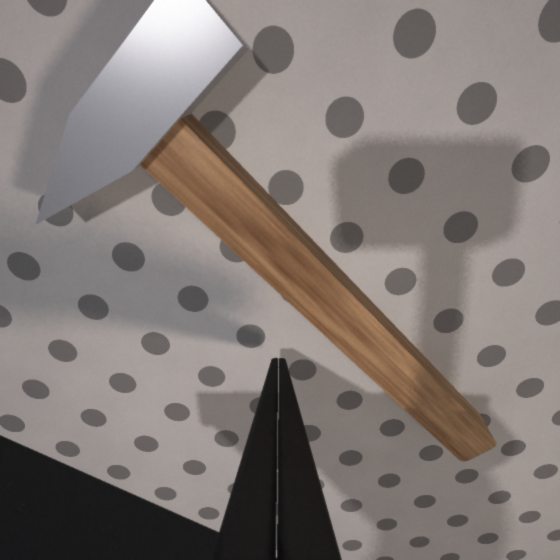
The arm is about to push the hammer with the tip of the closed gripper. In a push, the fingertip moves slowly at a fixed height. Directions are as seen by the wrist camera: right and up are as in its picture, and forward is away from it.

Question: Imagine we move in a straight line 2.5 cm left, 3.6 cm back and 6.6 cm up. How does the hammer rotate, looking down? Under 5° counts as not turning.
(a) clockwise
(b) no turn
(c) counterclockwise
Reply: c
